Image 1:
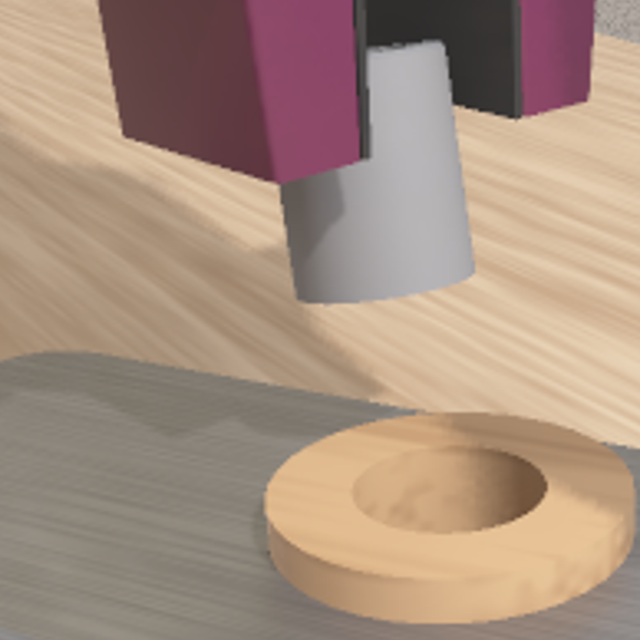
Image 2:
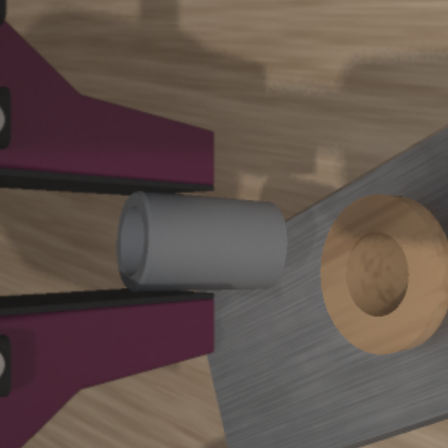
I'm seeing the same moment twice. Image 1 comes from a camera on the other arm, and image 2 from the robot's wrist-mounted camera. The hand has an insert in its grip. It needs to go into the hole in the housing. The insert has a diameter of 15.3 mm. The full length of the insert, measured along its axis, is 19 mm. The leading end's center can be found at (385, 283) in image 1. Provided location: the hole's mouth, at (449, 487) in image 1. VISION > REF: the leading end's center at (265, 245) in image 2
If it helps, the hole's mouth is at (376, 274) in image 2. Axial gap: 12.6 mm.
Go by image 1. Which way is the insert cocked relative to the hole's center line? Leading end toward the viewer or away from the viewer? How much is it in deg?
Toward, 10 deg
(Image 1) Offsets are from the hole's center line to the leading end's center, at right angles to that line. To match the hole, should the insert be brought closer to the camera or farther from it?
Closer
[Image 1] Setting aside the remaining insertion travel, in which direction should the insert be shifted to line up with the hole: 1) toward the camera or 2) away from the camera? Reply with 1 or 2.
1
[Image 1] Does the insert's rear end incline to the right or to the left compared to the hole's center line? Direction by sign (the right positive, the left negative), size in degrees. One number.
-6
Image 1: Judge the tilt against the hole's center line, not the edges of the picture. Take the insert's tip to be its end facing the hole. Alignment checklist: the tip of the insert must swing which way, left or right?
left
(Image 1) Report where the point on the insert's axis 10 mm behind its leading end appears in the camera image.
(368, 166)
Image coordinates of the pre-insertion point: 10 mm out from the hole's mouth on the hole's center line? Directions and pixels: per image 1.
(444, 372)
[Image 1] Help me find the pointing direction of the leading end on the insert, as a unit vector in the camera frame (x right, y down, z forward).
[0.13, 0.97, 0.21]
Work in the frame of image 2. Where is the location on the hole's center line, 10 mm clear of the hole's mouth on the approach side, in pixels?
(331, 277)
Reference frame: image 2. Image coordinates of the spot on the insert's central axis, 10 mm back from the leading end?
(202, 243)
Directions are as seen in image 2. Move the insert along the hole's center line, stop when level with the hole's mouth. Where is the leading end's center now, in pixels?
(325, 244)
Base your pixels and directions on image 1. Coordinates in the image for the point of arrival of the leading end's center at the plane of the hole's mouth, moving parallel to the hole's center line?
(392, 420)
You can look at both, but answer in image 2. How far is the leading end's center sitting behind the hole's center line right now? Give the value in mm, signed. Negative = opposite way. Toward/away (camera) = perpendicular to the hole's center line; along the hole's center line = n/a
13.0
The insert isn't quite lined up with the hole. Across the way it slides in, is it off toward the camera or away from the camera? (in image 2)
away
